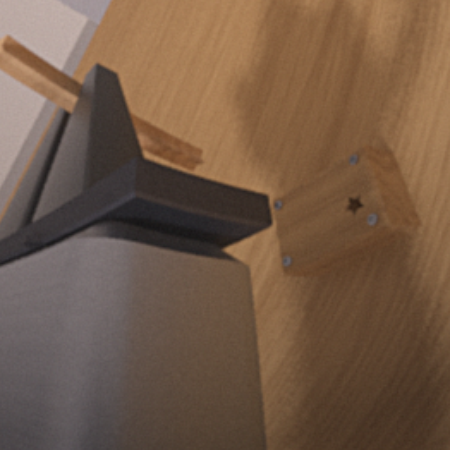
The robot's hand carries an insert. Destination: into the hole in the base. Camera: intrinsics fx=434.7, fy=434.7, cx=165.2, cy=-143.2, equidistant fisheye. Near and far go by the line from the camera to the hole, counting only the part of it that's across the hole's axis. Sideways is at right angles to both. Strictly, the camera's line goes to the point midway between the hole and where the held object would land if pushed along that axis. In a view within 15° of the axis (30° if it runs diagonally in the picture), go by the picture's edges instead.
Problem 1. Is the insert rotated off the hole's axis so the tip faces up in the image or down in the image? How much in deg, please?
down, 4 deg

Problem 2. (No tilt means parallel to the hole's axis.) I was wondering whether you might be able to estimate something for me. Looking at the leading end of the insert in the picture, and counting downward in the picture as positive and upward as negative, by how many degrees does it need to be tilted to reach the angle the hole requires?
-4°

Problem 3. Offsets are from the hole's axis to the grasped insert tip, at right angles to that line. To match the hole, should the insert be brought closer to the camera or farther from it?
Closer

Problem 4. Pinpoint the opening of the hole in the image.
(354,204)

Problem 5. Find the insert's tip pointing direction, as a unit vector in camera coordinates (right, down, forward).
[0.63, 0.69, 0.35]

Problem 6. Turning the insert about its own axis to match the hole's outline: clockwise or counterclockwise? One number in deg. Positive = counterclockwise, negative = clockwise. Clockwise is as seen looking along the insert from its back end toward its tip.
-1

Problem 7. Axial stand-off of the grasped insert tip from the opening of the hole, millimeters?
77.9 mm

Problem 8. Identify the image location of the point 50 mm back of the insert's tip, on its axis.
(77,99)

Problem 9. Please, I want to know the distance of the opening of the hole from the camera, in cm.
19.9 cm

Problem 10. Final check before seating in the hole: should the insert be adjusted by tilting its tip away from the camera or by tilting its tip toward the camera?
It should be adjusted by tilting its tip 16° toward the camera.

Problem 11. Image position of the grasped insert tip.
(195,160)

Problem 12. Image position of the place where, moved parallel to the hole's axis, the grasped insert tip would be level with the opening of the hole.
(345,198)

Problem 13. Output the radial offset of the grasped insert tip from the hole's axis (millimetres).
6.1 mm
